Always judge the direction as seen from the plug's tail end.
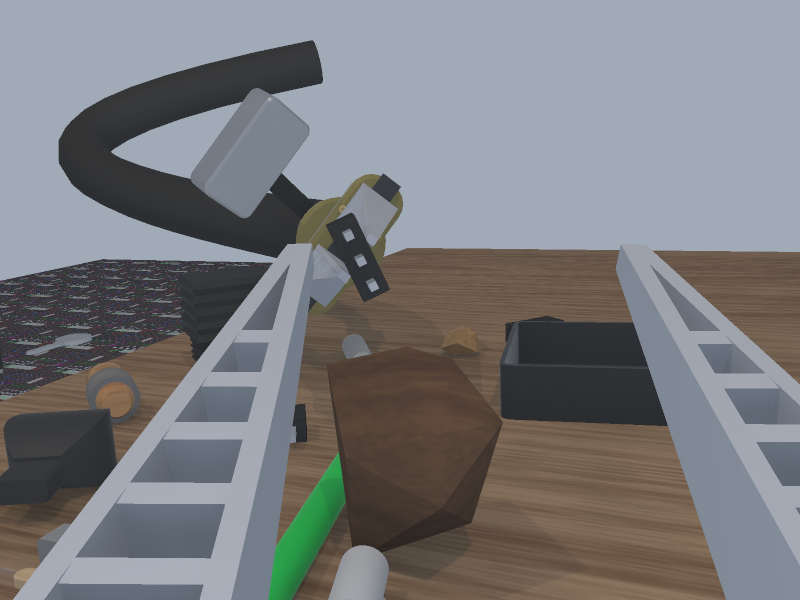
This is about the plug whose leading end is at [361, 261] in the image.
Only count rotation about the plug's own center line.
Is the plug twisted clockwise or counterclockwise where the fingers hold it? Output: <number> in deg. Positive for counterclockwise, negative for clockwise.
28
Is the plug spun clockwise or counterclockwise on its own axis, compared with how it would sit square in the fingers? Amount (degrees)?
Counterclockwise, 28°
